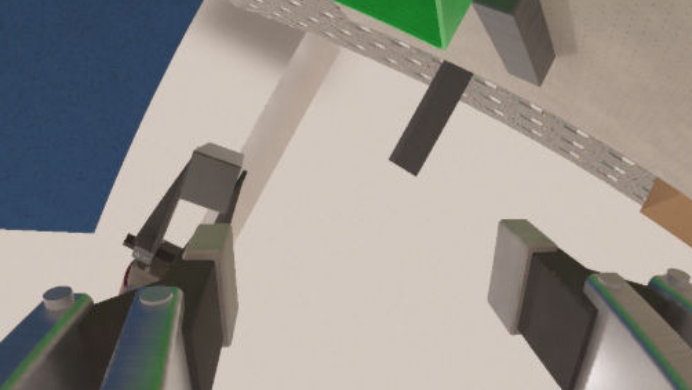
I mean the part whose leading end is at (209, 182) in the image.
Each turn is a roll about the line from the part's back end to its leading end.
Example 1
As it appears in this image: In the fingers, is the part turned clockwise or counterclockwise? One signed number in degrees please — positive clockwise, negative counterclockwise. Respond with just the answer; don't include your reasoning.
-7
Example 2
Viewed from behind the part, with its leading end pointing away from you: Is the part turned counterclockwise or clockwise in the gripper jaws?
Clockwise
